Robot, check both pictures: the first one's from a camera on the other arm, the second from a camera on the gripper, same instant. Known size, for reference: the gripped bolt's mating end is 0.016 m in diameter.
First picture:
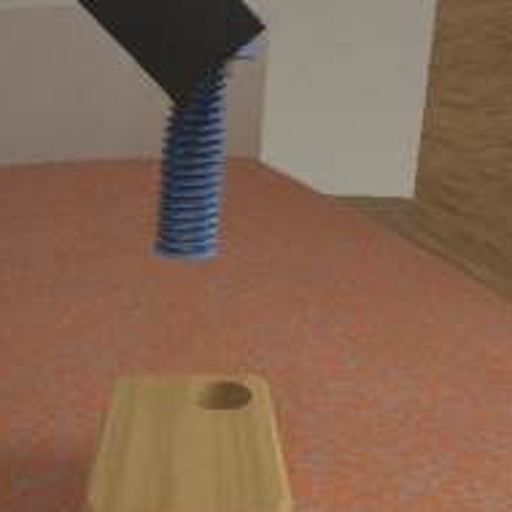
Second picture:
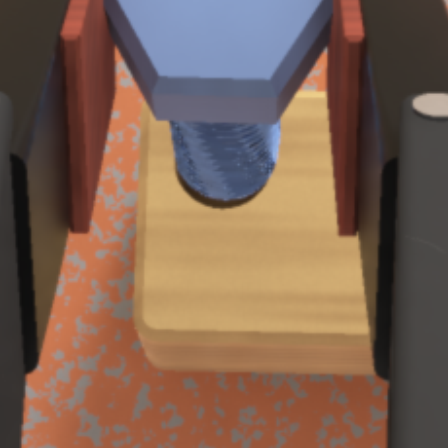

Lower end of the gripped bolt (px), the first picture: x=184, y=252
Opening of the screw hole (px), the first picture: x=220, y=395
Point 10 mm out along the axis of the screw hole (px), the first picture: x=221, y=361
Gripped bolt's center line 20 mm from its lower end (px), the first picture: x=190, y=172
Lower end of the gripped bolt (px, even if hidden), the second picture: x=226, y=152
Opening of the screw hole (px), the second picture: x=222, y=160
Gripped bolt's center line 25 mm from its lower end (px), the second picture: x=223, y=94
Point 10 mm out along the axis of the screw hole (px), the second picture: x=222, y=145
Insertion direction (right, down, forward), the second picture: [0.04, 0.35, 0.94]
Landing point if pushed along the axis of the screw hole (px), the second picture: x=228, y=214
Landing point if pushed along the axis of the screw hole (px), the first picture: x=185, y=397
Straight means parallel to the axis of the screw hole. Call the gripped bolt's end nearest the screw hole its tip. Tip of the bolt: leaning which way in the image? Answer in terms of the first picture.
Left
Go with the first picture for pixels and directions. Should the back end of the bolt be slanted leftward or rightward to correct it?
It should be slanted leftward.
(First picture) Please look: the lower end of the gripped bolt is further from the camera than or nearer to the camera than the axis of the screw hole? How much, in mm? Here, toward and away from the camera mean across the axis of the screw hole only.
Nearer, 1.3 mm
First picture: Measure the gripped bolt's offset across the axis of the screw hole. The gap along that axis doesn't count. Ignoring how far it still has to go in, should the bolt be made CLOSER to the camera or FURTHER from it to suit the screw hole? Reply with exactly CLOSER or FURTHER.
FURTHER
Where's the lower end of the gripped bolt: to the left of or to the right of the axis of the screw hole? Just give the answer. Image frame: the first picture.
Left
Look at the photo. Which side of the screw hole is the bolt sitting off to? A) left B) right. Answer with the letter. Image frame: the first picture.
A
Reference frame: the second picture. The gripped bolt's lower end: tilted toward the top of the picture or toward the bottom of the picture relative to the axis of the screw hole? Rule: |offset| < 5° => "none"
none
